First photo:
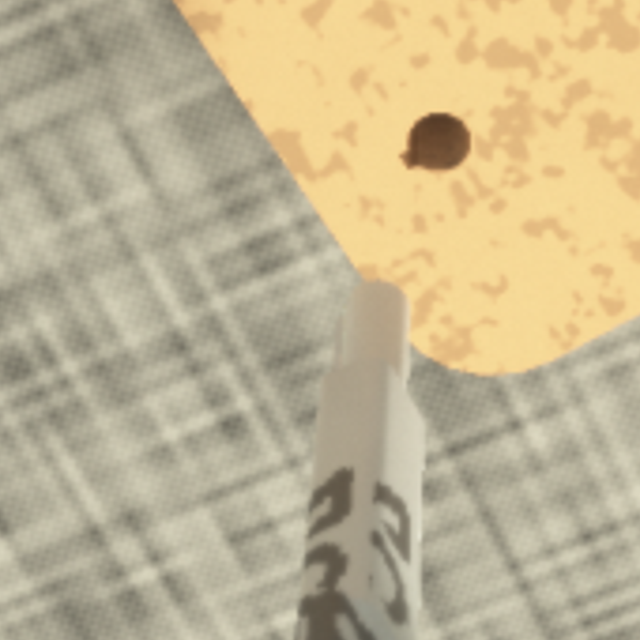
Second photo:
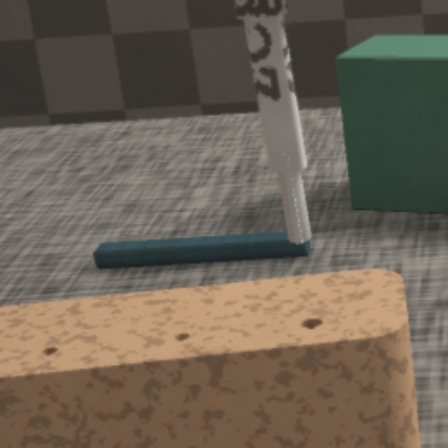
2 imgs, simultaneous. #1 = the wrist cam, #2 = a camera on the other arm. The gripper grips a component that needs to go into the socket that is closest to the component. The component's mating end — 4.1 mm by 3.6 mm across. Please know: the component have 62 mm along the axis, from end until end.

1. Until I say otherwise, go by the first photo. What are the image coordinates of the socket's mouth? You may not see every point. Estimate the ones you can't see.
(439, 142)
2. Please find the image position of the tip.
(377, 307)
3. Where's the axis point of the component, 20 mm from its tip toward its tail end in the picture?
(367, 482)
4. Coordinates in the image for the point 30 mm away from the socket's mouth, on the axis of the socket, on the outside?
(447, 387)
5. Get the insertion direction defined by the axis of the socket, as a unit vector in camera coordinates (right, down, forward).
[0.01, -0.56, 0.83]
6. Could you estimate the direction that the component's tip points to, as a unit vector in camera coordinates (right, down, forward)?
[0.03, -0.53, 0.85]
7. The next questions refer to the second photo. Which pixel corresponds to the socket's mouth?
(311, 323)
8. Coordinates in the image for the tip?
(300, 239)
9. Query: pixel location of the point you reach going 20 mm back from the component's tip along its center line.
(280, 119)
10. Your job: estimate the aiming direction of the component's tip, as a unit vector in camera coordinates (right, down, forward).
[0.10, 0.93, 0.36]
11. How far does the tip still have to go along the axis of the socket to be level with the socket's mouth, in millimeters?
16.6 mm
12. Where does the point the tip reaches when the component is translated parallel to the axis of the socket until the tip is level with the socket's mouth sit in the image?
(312, 333)
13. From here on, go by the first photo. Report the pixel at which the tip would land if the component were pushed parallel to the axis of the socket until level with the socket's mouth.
(378, 179)
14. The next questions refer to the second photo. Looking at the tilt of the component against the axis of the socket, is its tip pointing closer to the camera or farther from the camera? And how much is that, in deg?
0°
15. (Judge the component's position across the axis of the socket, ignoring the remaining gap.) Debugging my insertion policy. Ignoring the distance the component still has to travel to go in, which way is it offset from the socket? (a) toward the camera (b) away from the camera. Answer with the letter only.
a
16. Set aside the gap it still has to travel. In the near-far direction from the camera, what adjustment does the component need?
Move it farther from the camera.
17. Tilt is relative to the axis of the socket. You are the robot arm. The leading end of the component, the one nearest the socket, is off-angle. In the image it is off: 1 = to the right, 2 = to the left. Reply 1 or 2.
1
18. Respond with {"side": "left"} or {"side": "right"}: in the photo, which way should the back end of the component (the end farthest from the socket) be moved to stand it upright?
{"side": "right"}
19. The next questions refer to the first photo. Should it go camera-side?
Yes.
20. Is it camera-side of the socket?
No.
